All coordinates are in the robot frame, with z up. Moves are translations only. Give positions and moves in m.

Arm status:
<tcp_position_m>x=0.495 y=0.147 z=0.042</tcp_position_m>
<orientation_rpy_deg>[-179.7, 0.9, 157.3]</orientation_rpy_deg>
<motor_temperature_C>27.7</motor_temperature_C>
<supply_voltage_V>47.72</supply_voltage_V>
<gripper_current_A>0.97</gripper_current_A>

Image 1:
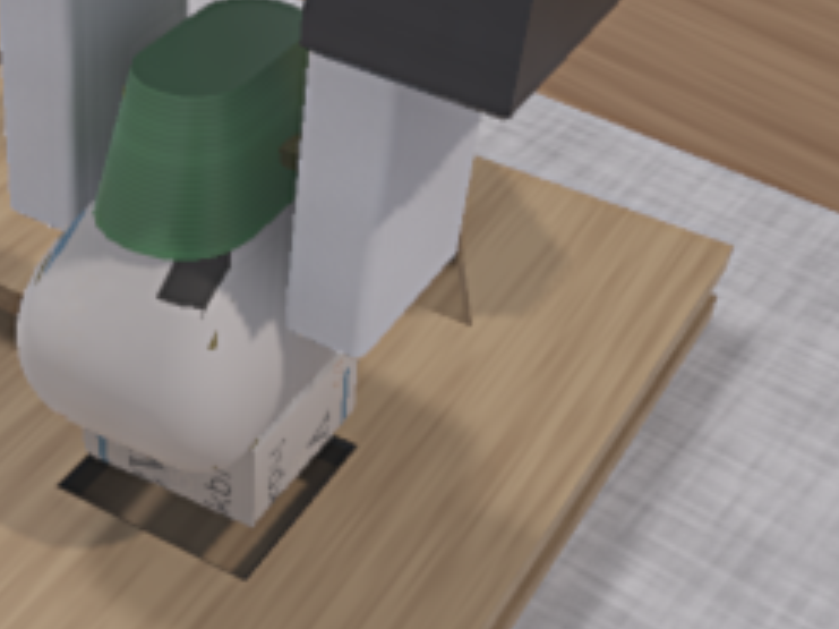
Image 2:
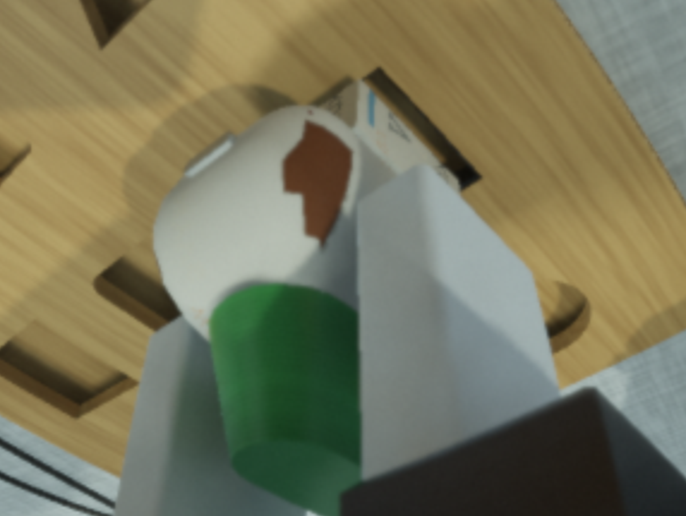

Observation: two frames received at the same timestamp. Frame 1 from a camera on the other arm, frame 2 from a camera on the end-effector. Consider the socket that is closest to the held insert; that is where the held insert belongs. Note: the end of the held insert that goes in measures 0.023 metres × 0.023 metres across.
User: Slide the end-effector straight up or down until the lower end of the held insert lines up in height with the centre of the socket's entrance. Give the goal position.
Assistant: x=0.495 y=0.147 z=0.040
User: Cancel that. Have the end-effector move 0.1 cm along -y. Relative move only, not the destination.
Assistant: x=0.000 y=-0.001 z=0.000
